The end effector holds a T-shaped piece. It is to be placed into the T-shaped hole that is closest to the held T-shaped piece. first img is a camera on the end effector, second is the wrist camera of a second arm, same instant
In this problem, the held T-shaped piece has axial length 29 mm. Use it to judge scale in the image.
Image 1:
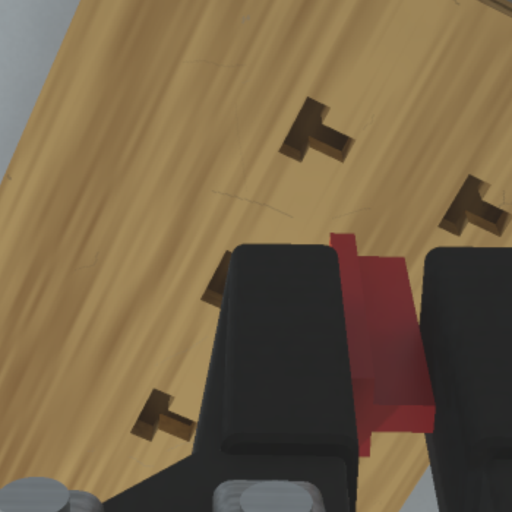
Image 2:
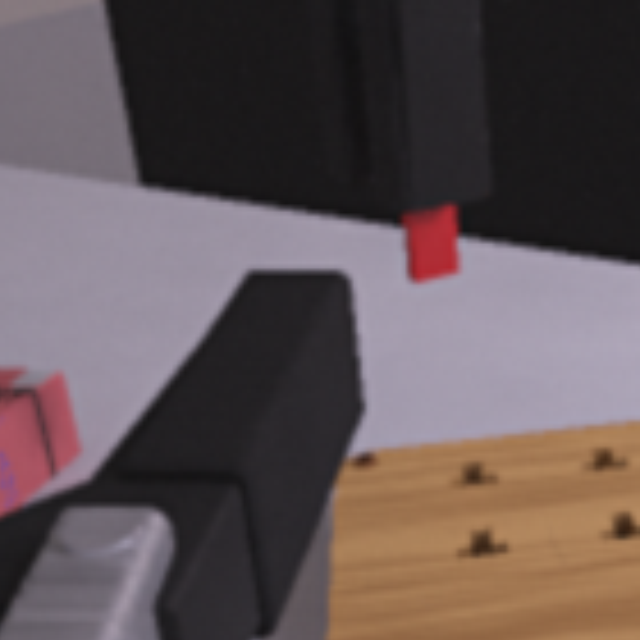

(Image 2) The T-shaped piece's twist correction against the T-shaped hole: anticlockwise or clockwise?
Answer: The twist correction is clockwise.

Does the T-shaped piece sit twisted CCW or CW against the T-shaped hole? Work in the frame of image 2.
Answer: It sits twisted 25.4° CCW.

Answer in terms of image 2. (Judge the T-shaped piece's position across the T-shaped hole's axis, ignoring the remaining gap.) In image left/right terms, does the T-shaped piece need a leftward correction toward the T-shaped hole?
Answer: No

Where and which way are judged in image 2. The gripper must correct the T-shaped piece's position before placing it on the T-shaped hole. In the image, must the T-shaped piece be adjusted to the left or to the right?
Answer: To the right
